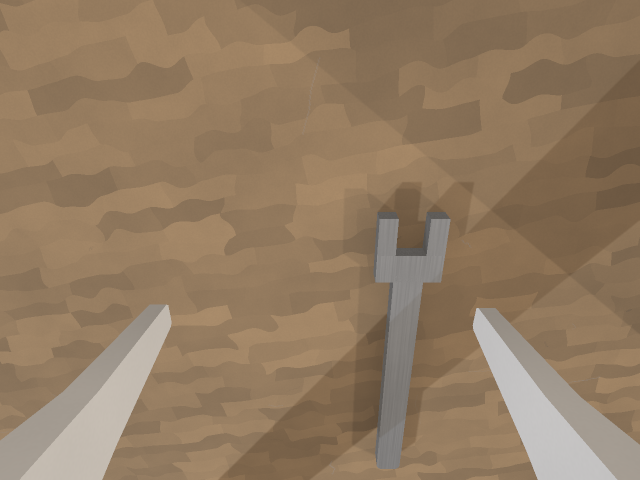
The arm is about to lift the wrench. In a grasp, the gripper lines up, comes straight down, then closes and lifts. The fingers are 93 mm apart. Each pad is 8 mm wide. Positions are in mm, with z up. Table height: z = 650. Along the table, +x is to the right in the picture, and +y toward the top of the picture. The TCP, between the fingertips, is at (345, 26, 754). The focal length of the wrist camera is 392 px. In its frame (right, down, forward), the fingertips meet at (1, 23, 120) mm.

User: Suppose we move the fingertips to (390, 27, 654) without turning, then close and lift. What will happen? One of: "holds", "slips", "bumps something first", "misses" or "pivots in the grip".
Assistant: misses
